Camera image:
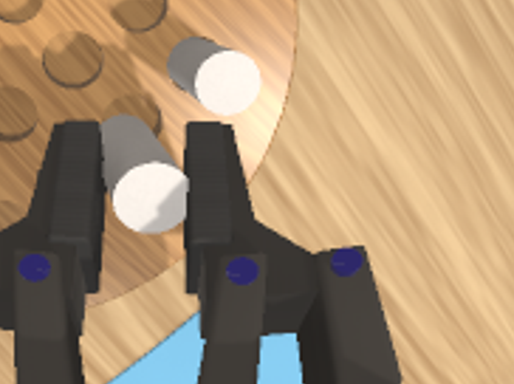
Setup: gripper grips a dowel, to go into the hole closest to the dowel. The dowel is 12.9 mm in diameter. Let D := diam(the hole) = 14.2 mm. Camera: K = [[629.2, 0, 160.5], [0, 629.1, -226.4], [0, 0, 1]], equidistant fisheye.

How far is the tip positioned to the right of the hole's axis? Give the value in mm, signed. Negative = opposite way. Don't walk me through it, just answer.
-3.0
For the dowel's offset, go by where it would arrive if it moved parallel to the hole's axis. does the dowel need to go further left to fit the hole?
no
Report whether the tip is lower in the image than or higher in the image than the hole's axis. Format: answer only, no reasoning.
Lower
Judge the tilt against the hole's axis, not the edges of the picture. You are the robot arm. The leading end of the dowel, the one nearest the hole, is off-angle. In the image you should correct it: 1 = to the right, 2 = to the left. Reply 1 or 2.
1
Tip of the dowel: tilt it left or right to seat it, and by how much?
Right by 2°
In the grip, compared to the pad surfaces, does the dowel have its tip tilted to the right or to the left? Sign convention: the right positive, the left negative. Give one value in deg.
-10
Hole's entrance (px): [132, 122]
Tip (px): [123, 142]
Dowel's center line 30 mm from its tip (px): [144, 183]
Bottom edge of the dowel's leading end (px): [123, 168]
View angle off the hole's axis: 14°
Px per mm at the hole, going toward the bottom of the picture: 4.0
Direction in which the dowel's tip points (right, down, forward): [-0.18, 0.32, 0.93]
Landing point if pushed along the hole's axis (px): [119, 132]
